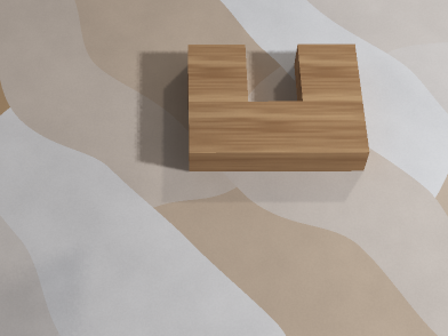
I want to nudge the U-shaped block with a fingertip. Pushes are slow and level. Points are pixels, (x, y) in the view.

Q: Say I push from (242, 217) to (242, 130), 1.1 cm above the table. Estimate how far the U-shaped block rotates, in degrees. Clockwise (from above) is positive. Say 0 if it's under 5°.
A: 20
